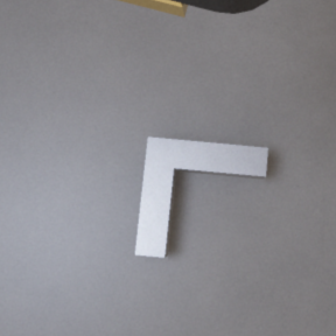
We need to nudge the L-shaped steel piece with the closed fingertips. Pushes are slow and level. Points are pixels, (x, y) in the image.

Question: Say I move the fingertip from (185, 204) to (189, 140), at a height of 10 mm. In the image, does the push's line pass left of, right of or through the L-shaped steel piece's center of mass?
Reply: Through it

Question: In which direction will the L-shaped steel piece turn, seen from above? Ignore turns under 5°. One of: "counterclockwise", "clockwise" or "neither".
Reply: neither
